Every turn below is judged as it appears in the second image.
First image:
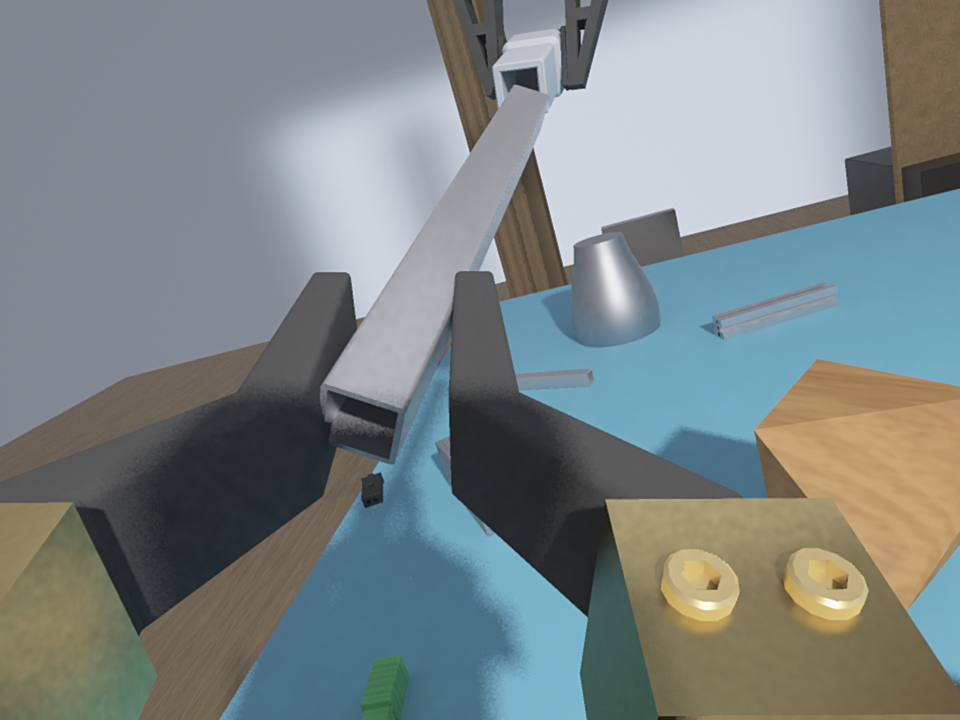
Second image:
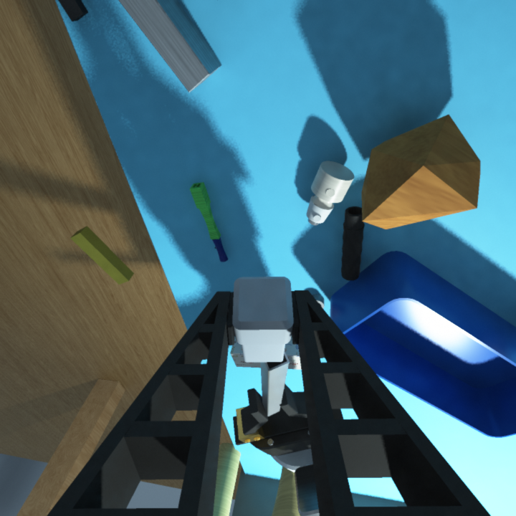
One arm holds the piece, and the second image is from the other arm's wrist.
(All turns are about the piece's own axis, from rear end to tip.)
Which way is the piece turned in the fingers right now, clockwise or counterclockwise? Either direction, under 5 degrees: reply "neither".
Counterclockwise
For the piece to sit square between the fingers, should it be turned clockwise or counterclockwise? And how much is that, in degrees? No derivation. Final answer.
13 degrees clockwise
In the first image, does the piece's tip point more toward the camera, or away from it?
Away
